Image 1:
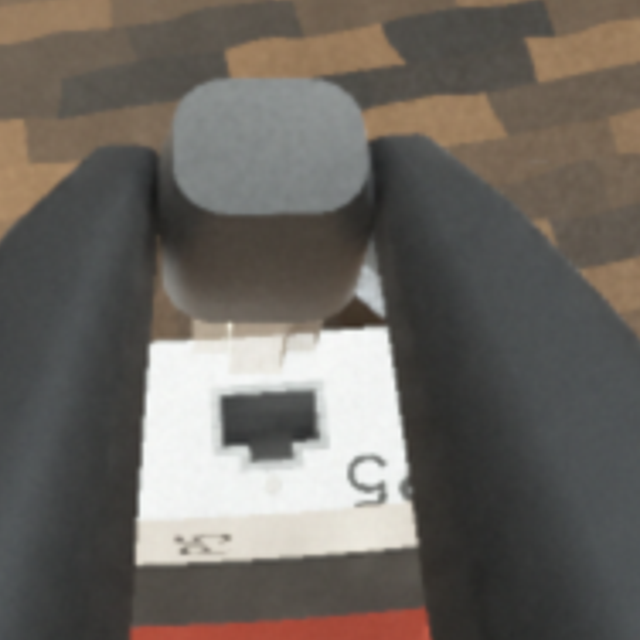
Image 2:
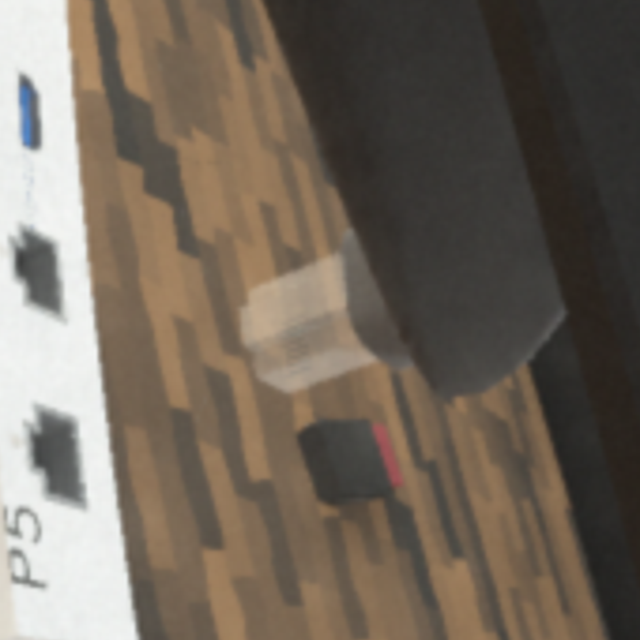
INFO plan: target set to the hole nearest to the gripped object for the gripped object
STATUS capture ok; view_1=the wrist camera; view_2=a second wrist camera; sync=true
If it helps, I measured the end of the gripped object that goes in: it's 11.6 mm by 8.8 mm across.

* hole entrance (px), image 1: (269, 418)
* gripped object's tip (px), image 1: (253, 321)
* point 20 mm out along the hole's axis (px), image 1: (266, 357)
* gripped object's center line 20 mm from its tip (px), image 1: (262, 225)
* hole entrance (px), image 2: (60, 456)
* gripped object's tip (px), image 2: (266, 342)
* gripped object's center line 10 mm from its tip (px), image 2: (336, 315)
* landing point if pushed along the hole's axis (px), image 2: (45, 444)
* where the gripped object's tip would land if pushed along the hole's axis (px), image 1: (261, 440)
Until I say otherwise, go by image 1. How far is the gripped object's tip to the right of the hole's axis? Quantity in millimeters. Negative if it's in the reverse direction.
-1.1
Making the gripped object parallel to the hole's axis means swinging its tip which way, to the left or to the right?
right
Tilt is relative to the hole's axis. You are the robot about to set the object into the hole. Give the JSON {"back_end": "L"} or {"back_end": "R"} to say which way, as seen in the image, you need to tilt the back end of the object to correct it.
{"back_end": "L"}
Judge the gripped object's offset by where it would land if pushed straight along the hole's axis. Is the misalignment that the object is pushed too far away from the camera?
No
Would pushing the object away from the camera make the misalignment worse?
No
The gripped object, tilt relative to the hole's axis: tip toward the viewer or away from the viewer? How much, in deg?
1 degree away
